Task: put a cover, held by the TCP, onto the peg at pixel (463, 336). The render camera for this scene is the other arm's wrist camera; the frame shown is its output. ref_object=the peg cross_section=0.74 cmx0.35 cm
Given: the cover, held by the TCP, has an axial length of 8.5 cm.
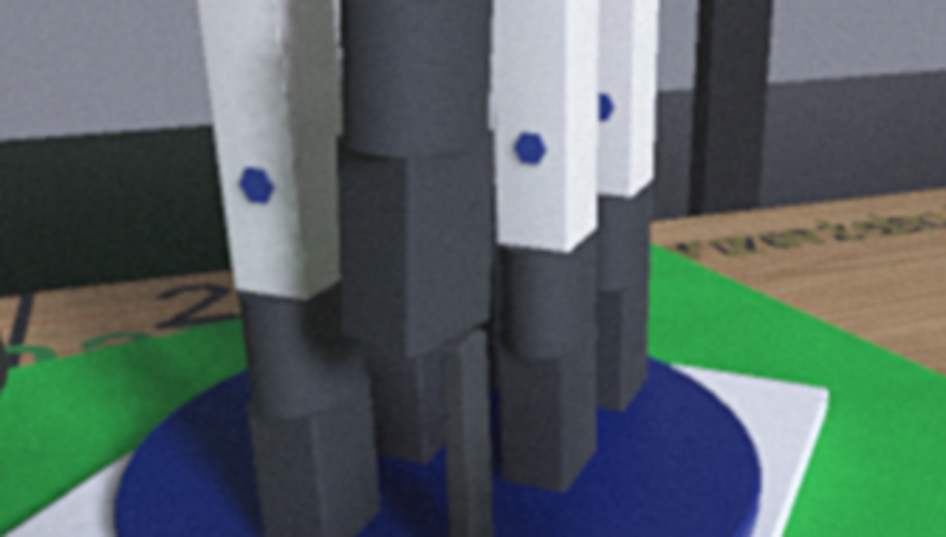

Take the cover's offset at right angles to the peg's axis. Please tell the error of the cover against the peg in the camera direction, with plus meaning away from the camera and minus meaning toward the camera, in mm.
-7.9 mm
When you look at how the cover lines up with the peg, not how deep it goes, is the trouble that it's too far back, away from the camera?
No
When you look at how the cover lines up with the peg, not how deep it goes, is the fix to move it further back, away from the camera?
Yes
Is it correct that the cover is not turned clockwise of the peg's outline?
No
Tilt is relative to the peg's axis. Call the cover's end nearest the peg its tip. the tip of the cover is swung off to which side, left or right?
left
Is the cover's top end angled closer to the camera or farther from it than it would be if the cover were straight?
It's angled closer to the camera.
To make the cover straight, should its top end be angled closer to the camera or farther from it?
It should be angled farther from the camera.
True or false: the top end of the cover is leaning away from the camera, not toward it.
False
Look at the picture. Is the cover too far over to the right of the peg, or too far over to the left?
left
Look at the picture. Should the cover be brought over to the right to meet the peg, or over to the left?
right
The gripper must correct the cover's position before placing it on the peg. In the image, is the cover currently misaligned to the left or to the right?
To the left
